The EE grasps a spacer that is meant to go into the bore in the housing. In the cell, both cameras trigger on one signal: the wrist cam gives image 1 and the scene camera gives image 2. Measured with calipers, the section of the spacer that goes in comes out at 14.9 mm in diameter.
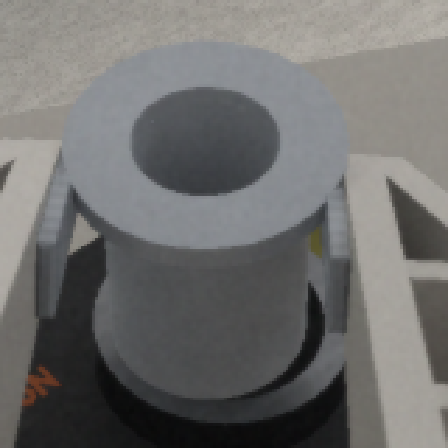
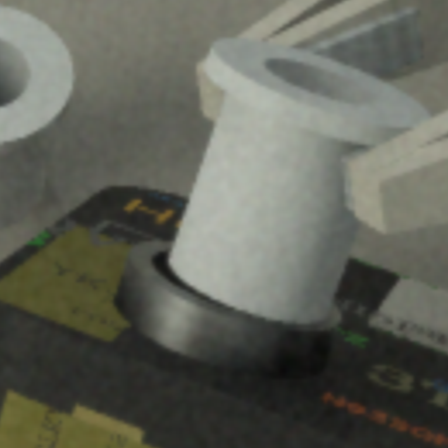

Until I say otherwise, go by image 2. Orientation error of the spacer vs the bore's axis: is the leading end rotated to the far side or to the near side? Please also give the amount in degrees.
1.1 degrees to the far side

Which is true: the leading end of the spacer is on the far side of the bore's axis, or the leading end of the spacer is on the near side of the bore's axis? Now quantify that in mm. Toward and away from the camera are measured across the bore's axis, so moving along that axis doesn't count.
0.5 mm to the near side

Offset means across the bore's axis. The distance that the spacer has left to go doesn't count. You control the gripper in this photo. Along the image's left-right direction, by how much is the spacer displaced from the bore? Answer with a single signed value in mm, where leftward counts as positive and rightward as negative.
-1.2 mm

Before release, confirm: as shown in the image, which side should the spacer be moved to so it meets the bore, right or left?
Left
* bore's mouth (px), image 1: (223, 319)
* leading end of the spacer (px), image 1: (208, 320)
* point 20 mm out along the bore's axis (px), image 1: (231, 136)
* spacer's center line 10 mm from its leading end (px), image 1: (206, 234)
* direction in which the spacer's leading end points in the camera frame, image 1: [0.05, 0.70, 0.71]
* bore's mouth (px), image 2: (234, 284)
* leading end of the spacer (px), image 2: (248, 285)
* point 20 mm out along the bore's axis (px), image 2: (299, 77)
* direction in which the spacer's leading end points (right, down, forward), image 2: [-0.29, 0.92, 0.25]
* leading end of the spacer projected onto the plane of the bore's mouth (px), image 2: (246, 289)
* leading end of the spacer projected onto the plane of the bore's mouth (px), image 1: (208, 324)
